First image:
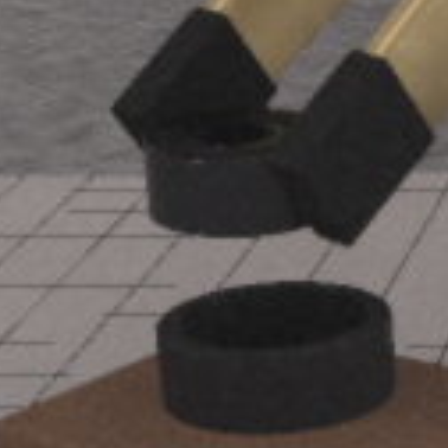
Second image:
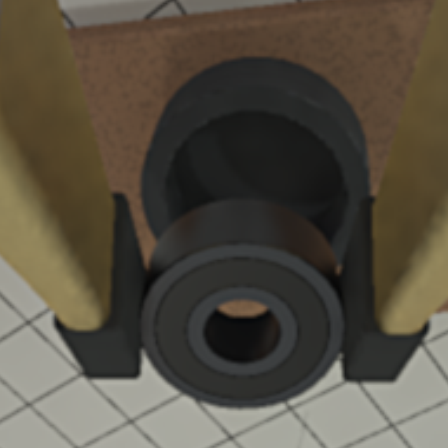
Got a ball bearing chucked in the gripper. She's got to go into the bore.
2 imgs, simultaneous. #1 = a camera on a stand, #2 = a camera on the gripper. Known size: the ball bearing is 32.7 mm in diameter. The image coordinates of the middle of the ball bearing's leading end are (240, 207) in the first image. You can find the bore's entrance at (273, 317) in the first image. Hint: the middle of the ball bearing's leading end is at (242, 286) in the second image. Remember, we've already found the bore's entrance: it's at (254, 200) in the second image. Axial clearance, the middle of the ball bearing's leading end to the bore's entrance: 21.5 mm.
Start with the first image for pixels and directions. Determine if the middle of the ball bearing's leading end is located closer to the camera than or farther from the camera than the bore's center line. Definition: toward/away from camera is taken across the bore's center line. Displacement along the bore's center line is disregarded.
Closer

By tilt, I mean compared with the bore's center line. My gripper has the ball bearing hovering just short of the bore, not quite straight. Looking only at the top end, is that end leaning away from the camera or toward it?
Toward the camera.

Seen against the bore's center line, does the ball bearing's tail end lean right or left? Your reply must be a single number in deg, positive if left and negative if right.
-2
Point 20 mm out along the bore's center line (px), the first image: (264, 209)
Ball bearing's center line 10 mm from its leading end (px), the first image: (238, 152)
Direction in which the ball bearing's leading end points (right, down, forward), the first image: [0.02, 0.89, 0.45]
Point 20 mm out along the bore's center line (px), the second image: (247, 257)
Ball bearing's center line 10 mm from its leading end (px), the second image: (242, 320)
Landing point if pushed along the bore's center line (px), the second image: (251, 223)
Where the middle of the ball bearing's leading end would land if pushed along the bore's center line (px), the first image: (250, 323)

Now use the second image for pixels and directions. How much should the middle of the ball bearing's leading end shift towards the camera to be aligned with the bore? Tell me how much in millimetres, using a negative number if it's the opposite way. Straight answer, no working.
+5
